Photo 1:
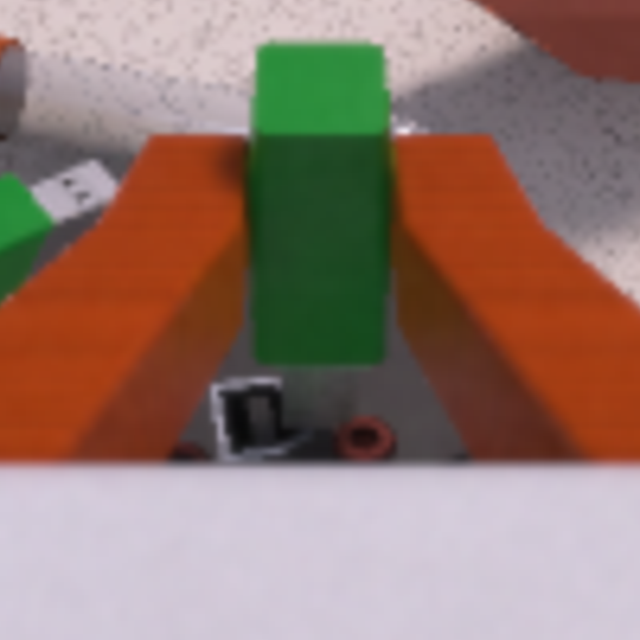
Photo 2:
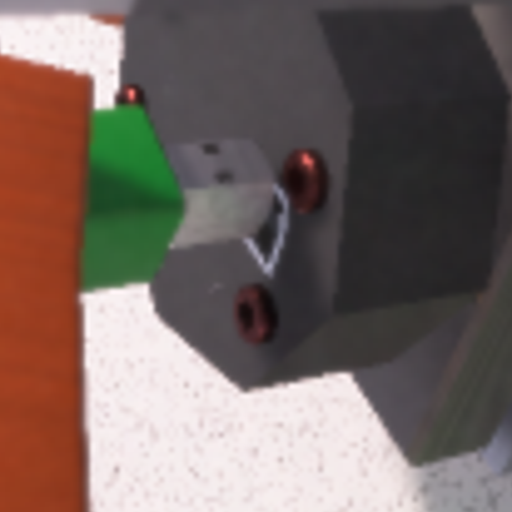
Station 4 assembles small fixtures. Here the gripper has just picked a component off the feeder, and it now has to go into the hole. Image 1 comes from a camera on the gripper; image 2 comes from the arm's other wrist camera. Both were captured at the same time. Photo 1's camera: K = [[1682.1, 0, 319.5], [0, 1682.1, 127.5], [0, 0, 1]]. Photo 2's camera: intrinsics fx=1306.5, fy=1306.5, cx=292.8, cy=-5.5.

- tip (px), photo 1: [318, 399]
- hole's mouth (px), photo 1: [261, 416]
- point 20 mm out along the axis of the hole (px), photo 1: [258, 277]
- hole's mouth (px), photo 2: [260, 211]
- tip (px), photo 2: [255, 182]
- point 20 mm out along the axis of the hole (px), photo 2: [84, 233]
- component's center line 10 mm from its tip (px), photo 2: [166, 191]
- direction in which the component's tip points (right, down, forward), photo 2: [0.84, -0.02, 0.54]
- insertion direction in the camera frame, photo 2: [0.84, -0.02, 0.54]
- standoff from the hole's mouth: 3 mm
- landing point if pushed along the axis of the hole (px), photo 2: [280, 179]
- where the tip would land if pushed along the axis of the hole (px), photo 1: [318, 419]

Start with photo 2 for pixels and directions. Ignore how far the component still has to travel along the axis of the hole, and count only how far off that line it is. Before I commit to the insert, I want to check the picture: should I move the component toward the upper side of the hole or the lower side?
Move it toward the lower side in the picture.

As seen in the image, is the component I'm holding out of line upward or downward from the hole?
upward

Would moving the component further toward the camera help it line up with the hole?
No

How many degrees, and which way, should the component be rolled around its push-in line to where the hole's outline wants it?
10° counterclockwise.
